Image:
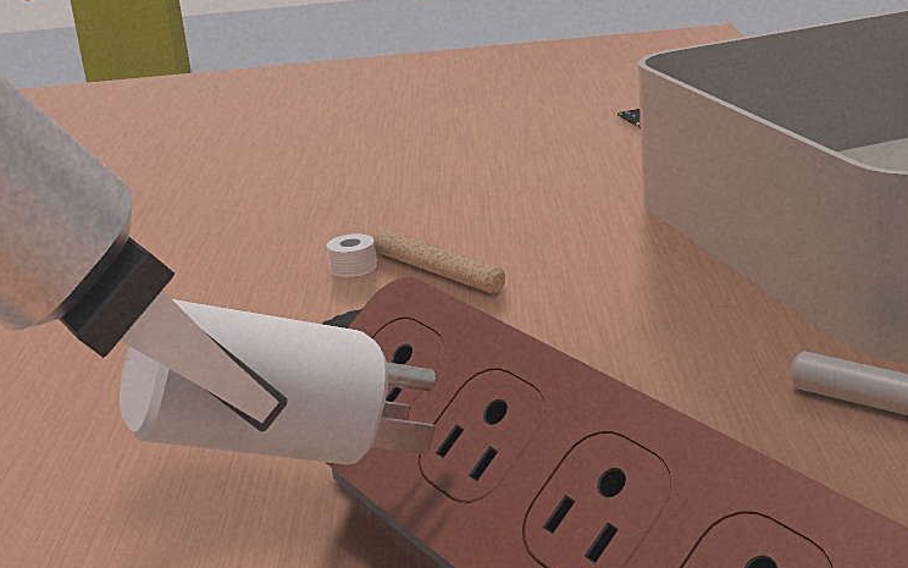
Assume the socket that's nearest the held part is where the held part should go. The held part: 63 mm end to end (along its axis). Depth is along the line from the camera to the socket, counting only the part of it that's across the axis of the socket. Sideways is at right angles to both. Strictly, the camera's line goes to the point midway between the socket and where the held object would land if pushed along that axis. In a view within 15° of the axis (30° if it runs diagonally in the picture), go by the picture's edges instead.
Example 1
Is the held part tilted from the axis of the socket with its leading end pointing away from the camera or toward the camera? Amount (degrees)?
toward, 9 degrees
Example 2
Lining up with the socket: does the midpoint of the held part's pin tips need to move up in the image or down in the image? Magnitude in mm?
up, 3.3 mm
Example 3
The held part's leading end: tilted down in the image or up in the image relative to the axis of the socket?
up
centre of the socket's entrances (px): [479, 433]
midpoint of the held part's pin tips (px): [424, 406]
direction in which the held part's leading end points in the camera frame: [0.87, 0.19, 0.45]
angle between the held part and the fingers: 30 degrees
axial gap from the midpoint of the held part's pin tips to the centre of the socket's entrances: 16.4 mm
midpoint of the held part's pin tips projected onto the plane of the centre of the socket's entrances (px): [467, 442]
